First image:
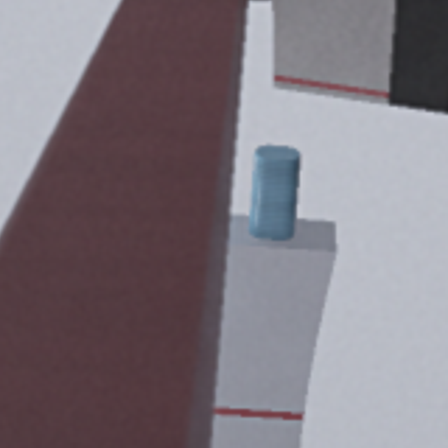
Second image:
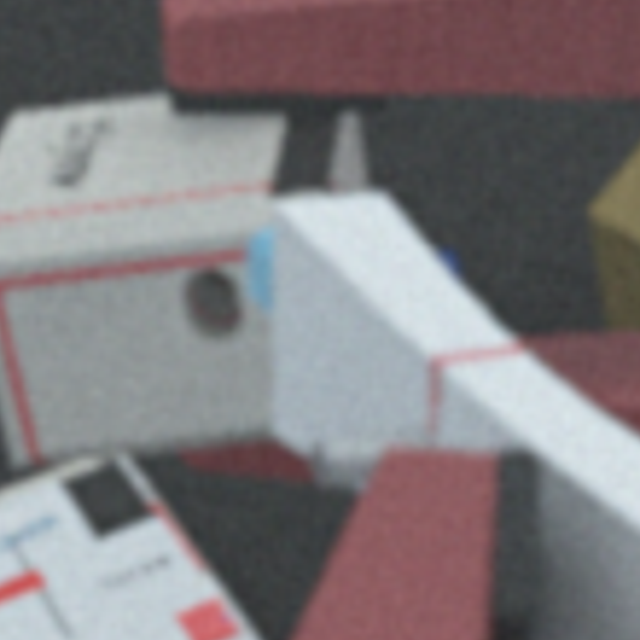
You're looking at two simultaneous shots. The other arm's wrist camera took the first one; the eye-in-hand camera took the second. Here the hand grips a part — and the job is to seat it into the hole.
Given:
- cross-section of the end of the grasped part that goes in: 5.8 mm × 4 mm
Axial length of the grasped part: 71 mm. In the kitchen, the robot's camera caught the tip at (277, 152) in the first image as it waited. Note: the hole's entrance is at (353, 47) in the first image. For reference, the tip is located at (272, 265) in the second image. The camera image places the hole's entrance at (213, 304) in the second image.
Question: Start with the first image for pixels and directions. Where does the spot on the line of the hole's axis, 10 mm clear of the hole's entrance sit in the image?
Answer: (351, 104)

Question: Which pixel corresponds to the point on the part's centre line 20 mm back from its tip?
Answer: (266, 298)

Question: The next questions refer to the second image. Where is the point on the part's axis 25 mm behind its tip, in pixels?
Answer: (411, 391)

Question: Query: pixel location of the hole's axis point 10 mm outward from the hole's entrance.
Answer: (199, 360)

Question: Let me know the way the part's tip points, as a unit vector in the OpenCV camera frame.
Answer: [-0.41, -0.40, 0.82]

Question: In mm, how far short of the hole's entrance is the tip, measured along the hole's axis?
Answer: 12.8 mm

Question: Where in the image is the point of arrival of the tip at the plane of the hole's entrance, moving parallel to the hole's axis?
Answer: (285, 197)

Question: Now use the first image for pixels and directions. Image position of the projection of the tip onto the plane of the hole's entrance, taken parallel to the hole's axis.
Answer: (277, 79)

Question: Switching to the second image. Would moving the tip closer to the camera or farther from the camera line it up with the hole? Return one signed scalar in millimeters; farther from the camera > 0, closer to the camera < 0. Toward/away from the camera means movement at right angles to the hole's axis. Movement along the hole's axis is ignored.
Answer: 9.8

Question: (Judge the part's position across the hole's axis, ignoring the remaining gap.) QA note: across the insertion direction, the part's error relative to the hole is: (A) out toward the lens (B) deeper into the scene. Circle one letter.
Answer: A

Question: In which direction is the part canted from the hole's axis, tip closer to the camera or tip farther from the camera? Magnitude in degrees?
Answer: 9.4 degrees farther

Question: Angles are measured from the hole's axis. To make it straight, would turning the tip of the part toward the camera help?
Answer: Yes

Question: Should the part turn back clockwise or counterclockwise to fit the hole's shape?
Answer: counterclockwise

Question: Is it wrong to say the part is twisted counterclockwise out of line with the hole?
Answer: Yes

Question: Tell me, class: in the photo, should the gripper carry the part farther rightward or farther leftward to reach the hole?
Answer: It should carry it farther leftward.

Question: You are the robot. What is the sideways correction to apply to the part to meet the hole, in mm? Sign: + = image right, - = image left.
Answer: -3.5 mm
